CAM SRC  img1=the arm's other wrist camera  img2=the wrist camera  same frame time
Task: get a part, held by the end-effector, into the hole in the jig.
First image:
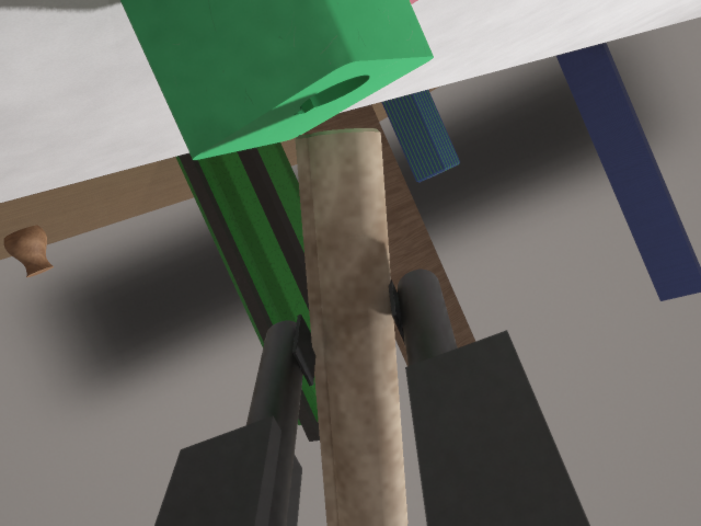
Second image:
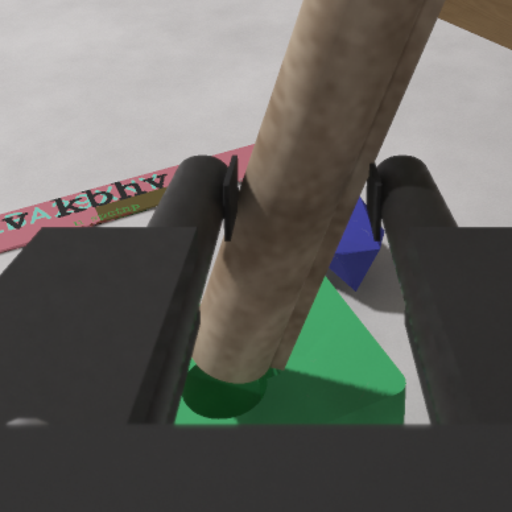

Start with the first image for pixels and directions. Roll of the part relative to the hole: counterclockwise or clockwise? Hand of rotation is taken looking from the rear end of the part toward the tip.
clockwise

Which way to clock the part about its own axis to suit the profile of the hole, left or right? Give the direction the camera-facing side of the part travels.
left

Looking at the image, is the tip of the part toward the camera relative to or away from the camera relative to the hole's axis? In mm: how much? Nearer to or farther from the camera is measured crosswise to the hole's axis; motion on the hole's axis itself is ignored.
0.5 mm away

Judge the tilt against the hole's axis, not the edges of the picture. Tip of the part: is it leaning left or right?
Right.

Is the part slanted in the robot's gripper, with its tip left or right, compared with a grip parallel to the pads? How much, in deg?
17.7° right

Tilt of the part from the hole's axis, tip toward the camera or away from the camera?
toward
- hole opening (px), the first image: (335, 92)
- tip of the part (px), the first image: (344, 131)
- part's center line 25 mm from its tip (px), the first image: (351, 229)
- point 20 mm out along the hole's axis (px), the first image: (367, 165)
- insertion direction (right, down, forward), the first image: [-0.41, -0.91, -0.05]
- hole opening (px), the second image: (224, 385)
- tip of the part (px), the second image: (229, 353)
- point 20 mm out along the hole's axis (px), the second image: (215, 320)
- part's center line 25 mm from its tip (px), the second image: (260, 269)
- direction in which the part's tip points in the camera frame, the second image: [-0.30, 0.78, 0.55]
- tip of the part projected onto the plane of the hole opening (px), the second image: (233, 383)
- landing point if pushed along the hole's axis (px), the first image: (328, 96)
